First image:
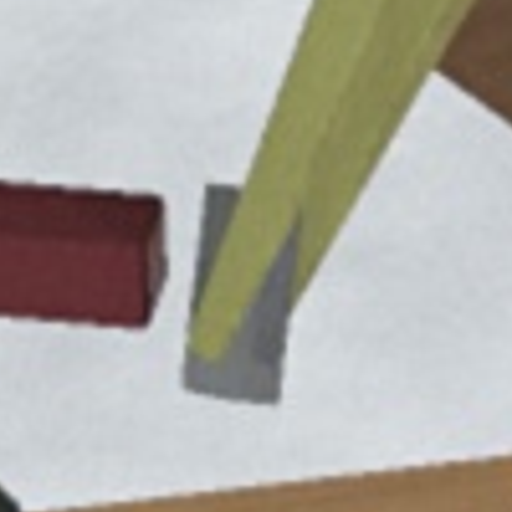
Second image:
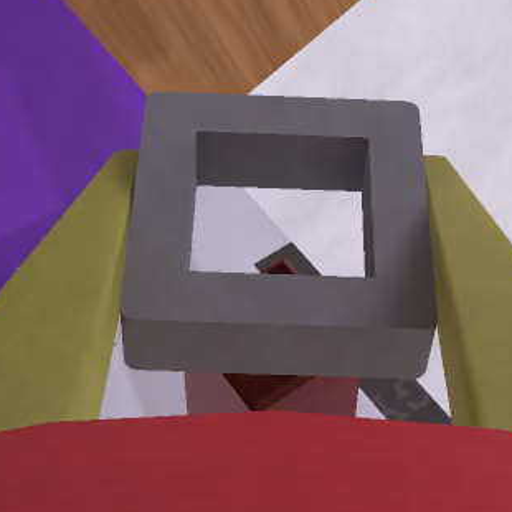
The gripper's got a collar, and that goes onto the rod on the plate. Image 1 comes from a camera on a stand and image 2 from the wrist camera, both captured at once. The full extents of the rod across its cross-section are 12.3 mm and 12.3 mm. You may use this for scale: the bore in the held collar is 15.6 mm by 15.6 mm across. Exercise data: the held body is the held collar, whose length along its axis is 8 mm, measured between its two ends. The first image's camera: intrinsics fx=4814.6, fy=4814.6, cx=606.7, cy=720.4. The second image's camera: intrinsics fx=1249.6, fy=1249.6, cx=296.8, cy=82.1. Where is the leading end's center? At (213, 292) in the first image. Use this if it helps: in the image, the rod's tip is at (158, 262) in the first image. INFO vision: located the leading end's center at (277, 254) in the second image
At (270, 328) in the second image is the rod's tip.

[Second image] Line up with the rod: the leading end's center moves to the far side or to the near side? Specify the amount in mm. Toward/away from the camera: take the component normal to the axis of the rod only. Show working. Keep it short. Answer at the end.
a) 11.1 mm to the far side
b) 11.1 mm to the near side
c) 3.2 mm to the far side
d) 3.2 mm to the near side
The second image: leading end at (277, 254), rod at (270, 328)
The first image: leading end at (213, 292), rod at (158, 262)
Let g be the gap along the axis, d the offset away from the second image's camera, and s the offset to the right in the second image
s ≈ 0.5 mm
In the second image it looks 6.6 mm out along the axis: 0.54 g + 0.84 d = 6.6
In the first image it looks 7.0 mm out along the axis: 0.98 g - 0.01 d - 0.19 s = 7.0
Solving: g = 7.3 mm, d = 3.2 mm
=> d

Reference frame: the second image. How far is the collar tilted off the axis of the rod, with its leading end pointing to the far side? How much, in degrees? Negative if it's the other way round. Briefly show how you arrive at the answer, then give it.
If it were straight, the collar would be seen about 36° from end-on
It's seen about 38° from end-on
Its back end leans 38 - 36 = 2° to the far side, so its leading end points to the near side
=> -2

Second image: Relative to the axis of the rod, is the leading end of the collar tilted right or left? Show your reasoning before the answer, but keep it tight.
Leading end at (277, 254)
10 mm back along its center line: (282, 181)
If it were straight, that would be at (279, 184)
The difference has a component of 3.6 px right
At about 11.81 px/mm, that's 3.6 / 11.81 = 0.3 mm
Its back end leans asin(0.3 / 10) = 2° that way, so its leading end points left
=> left

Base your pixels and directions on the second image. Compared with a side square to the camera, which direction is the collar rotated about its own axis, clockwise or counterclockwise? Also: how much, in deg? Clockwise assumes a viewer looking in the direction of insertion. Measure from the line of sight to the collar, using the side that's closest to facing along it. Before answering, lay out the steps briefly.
Across its leading end, its midline runs from (137, 249) to (417, 259)
Square to the camera, that would run from (137, 245) to (417, 263)
So it's rolled about 2° counterclockwise
=> counterclockwise, 2 degrees

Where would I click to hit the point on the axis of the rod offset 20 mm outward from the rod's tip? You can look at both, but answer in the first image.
(317, 276)

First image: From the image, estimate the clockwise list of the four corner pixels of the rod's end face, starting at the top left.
(165, 202), (168, 275), (151, 323), (147, 249)

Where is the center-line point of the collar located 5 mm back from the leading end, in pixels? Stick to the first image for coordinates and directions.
(252, 297)

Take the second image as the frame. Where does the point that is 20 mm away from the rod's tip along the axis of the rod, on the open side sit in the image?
(272, 193)

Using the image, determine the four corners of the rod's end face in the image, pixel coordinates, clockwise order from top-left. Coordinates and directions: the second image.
(190, 317), (283, 261), (352, 339), (257, 401)

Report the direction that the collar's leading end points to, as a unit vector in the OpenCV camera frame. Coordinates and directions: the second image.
[-0.05, 0.71, 0.70]

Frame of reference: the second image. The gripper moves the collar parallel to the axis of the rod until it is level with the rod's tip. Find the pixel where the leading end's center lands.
(277, 300)

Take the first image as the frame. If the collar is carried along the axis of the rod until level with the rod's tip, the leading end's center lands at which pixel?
(155, 287)

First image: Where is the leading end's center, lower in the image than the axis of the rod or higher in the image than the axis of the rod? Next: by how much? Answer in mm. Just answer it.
lower, 3.1 mm

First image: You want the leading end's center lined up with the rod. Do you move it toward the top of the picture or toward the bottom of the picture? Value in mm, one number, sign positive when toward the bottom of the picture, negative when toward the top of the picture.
-3.1
